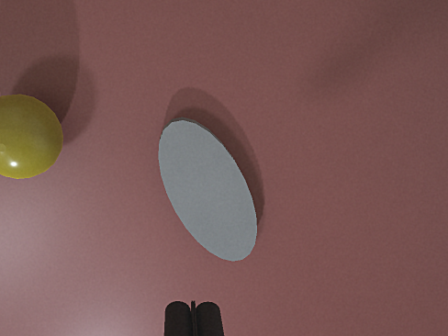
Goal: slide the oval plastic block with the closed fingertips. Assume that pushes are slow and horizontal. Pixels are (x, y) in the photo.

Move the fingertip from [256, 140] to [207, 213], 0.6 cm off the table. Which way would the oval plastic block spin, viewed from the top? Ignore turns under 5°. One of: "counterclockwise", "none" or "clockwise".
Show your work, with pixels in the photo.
In the photo, it goes mostly down.
The center of mass is at [208, 192].
The push's line passes right of the center of mass.
Pushing down, right of the center of mass, turns it clockwise.
Answer: clockwise
